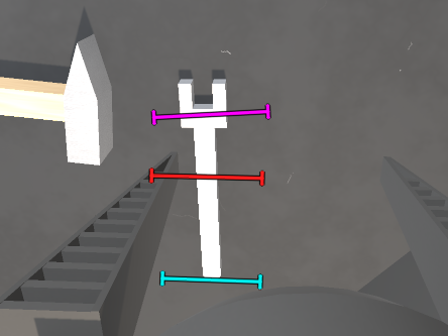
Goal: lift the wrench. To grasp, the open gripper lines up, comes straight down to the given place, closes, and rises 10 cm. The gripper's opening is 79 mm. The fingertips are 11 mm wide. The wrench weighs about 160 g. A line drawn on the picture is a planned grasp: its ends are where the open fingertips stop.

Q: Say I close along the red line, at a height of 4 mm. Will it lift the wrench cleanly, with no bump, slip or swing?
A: Yes
